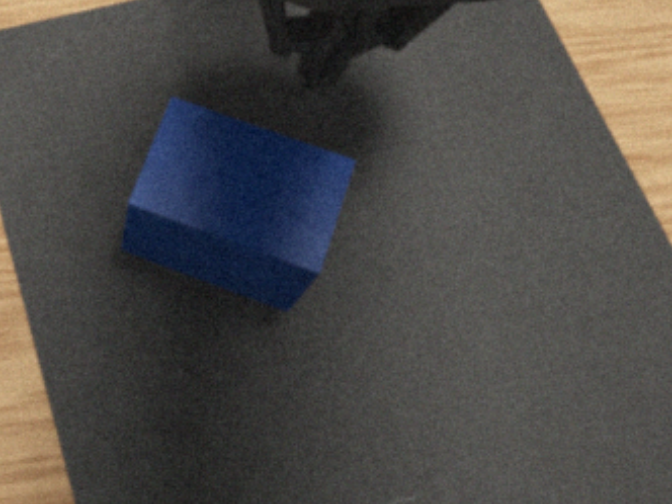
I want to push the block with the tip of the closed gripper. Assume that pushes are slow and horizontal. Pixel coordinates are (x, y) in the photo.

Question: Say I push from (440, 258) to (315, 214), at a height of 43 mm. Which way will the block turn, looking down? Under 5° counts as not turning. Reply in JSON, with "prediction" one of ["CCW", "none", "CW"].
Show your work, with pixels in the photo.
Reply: In the photo, it goes mostly left.
The center of mass is at (231, 207). Projected to the push's height, it's at (239, 188).
The push's line passes through the center of mass.
Pushing left, through the center of mass, slides it with almost no turn.
Answer: {"prediction": "none"}
